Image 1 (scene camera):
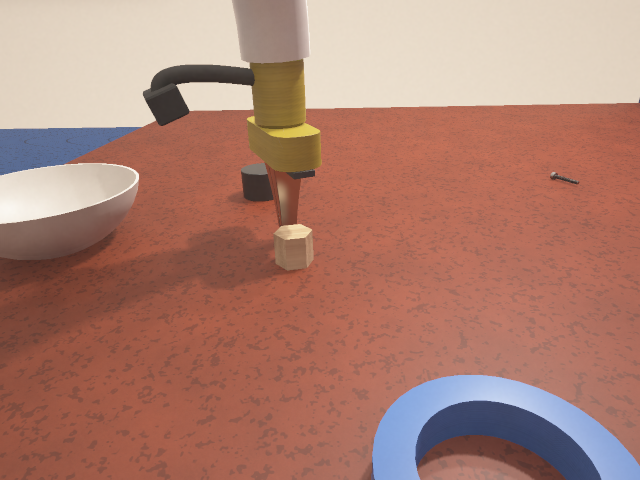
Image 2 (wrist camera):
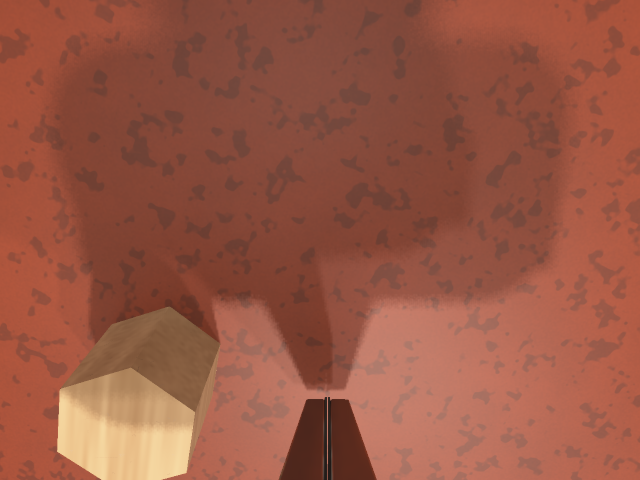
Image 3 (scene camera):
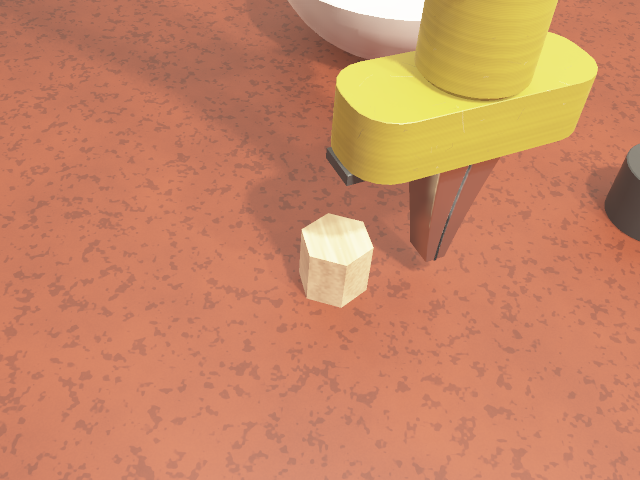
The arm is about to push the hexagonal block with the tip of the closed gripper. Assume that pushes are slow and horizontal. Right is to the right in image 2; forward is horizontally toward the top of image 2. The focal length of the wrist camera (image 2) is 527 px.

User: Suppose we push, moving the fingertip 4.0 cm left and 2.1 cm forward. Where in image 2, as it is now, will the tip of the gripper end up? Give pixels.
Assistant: [168, 350]

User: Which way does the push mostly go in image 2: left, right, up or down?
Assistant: left

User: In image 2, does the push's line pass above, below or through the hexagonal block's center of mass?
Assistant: Above it

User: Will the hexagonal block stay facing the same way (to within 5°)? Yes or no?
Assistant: No

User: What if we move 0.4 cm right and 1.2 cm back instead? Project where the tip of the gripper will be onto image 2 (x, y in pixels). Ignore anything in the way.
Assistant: [342, 458]
